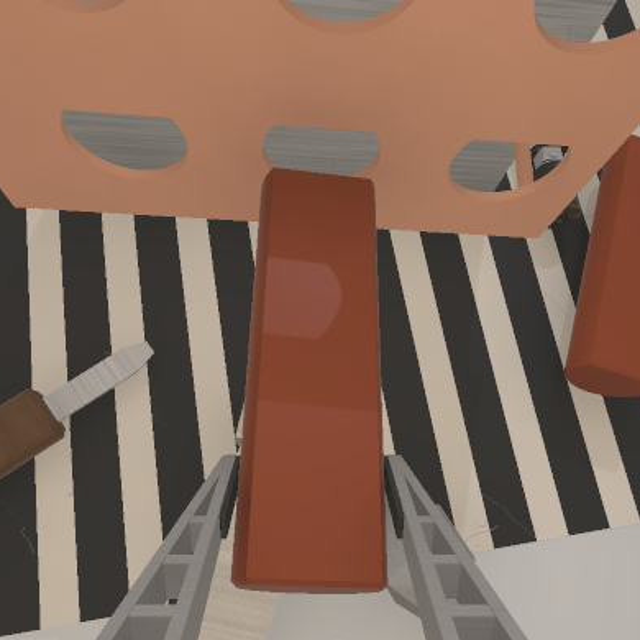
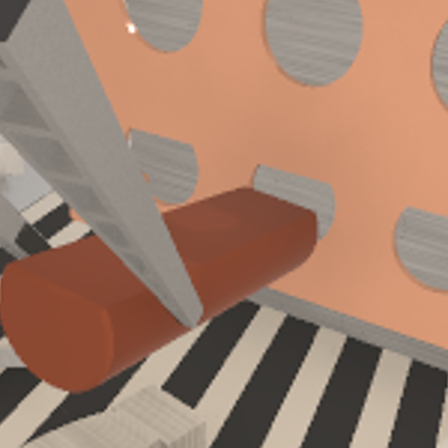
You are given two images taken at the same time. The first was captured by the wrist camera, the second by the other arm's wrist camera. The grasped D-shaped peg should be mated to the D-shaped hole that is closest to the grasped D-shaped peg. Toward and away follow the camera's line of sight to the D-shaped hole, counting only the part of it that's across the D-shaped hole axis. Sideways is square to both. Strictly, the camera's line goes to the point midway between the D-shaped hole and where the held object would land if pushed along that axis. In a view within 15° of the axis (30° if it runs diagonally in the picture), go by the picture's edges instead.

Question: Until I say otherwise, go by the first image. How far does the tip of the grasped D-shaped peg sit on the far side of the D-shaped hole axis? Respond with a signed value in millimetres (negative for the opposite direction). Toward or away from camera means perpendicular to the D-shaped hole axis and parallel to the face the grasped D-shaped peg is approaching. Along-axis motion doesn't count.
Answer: 5
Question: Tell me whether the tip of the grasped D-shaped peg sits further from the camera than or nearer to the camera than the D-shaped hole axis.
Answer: Further
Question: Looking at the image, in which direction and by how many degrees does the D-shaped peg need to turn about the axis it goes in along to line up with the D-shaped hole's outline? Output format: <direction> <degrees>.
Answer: counterclockwise 3.0
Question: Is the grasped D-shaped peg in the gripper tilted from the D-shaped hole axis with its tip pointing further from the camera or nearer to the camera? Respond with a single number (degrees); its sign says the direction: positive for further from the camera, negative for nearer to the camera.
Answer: 8.4
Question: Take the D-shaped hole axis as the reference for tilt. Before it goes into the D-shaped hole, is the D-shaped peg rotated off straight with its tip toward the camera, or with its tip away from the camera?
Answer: It's rotated with its tip away from the camera.
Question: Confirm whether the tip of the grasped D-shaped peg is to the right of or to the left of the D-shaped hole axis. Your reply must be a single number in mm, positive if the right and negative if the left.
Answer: -1
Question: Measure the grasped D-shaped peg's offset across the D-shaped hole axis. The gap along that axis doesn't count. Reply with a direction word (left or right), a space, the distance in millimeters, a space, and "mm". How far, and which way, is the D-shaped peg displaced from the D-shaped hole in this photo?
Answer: left 1 mm
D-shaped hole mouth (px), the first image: (321, 153)
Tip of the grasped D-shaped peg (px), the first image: (318, 195)
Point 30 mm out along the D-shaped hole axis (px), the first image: (319, 253)
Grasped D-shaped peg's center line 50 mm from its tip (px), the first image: (314, 357)
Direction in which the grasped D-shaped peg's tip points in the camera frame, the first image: [0.02, -0.92, 0.40]
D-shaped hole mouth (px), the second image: (290, 200)
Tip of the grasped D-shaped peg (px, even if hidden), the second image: (275, 224)
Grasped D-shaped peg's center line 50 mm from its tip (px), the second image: (189, 263)
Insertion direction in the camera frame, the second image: [0.47, -0.52, 0.72]
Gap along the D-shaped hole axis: 9 mm
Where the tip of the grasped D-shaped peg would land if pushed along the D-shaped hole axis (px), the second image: (288, 214)
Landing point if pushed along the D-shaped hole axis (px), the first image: (318, 165)
